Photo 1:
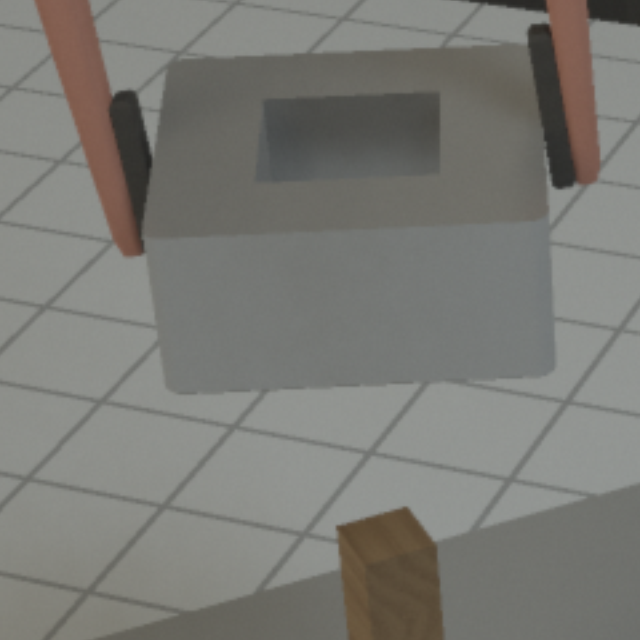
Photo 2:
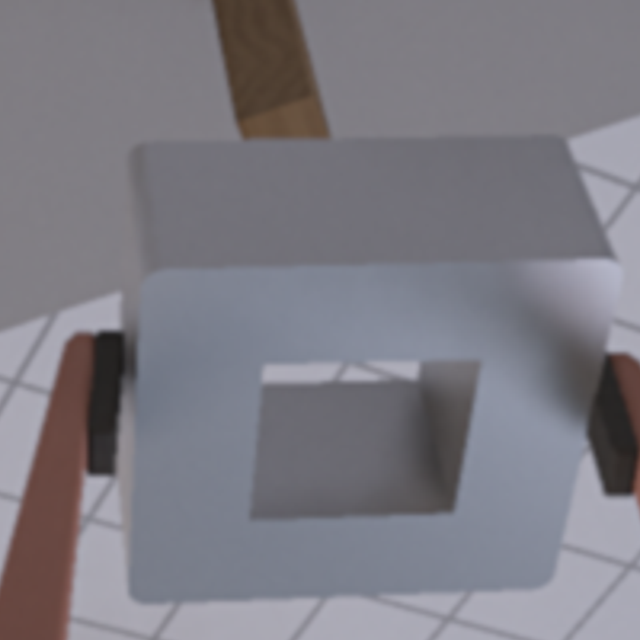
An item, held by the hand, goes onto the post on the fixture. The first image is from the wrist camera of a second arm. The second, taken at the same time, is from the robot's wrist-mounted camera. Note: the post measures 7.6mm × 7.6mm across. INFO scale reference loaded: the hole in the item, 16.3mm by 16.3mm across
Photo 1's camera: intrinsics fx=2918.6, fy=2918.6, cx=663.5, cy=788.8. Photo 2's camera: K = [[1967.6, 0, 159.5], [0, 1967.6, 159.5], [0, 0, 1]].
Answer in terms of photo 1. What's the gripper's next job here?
Turn the item 22° anticlockwise, as seen from its back end. Then push it straight on.
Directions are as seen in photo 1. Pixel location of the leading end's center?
(364, 289)
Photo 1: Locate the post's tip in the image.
(386, 535)
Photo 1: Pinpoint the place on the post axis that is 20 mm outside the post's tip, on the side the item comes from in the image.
(369, 359)
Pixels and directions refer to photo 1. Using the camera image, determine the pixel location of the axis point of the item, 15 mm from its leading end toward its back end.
(350, 142)
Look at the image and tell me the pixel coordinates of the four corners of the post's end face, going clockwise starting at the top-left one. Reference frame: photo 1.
(336, 526), (407, 506), (436, 544), (364, 565)
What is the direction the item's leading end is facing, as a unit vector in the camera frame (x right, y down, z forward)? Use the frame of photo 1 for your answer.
[0.02, 0.77, 0.64]
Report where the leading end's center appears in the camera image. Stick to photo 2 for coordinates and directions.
(331, 308)
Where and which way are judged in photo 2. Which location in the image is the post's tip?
(286, 140)
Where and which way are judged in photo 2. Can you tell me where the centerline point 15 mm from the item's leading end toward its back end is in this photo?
(361, 436)
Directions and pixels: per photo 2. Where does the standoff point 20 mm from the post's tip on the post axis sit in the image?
(317, 276)
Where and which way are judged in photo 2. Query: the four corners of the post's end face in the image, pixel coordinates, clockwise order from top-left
(235, 123), (312, 96), (336, 156), (261, 182)
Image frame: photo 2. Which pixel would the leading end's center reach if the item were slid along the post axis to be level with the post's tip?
(288, 123)
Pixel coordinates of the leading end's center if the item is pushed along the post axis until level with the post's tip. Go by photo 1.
(386, 524)
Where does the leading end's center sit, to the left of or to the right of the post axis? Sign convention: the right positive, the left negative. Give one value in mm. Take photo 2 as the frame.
0.5
